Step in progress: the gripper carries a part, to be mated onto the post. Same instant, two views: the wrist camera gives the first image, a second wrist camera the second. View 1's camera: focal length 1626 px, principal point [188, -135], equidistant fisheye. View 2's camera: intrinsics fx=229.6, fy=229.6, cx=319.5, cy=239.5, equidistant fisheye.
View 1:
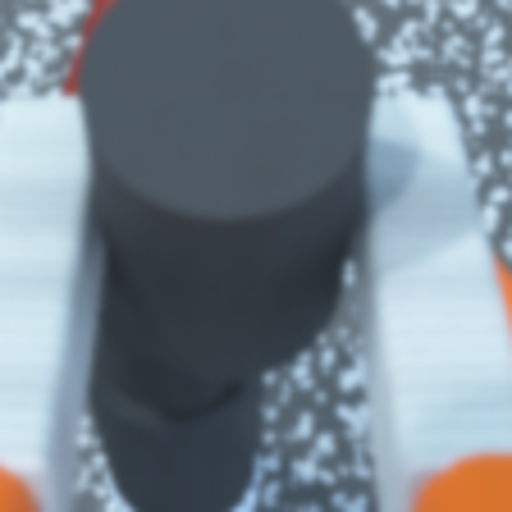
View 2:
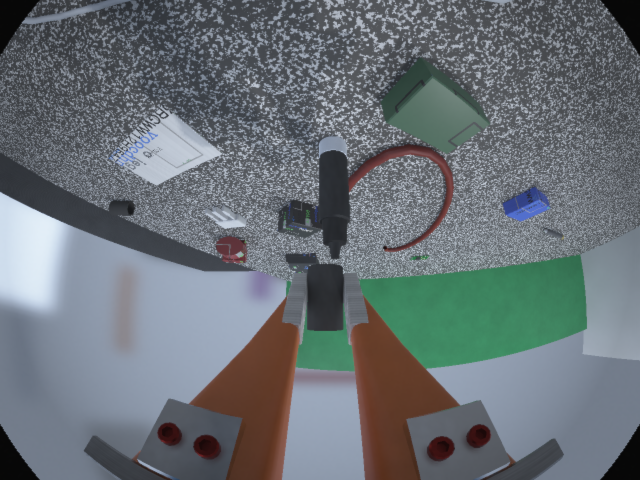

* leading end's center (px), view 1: [226, 273]
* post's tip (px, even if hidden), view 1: [163, 254]
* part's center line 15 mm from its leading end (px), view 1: [227, 186]
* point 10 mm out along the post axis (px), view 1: [159, 199]
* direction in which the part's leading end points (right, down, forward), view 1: [0.02, 0.58, 0.81]
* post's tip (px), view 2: [335, 258]
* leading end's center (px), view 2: [325, 267]
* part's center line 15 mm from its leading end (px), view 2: [325, 299]
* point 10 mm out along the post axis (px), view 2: [335, 278]
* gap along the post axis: 4.8 mm
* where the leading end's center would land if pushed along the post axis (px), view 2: [325, 256]
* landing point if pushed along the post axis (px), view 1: [226, 297]

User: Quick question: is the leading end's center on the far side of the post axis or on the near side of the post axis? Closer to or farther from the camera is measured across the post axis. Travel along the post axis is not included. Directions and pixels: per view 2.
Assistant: near side

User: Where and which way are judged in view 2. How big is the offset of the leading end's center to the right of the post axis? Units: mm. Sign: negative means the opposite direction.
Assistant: -4.6
